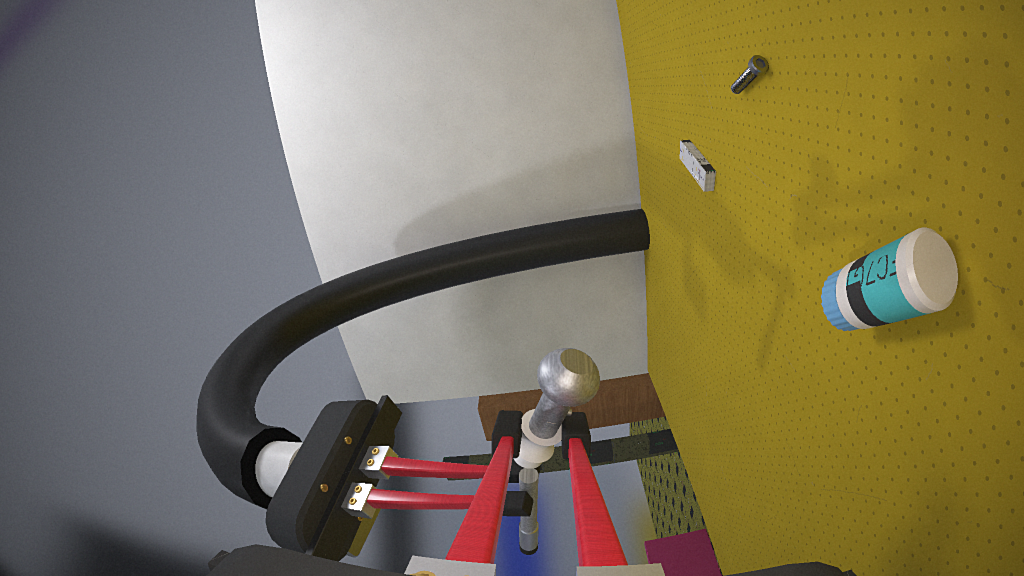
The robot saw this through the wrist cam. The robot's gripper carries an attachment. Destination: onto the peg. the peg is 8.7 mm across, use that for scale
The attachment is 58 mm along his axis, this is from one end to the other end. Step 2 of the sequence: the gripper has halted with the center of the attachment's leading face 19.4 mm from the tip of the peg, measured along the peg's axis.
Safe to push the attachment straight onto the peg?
Not yet. Swing the attachment's back end 16 degrees left, pivoting on its leading end. Move the attachment 2 mm to the far side. Then guide it straight on.
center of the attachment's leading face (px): (527, 455)
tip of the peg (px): (528, 475)
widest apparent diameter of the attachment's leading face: 32 px
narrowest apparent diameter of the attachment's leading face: 26 px
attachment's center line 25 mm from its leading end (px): (546, 420)
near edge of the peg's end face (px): (528, 483)
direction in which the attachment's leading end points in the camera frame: [-0.25, 0.78, 0.57]
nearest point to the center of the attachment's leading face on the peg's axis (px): (528, 451)
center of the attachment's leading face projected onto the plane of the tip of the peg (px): (527, 479)
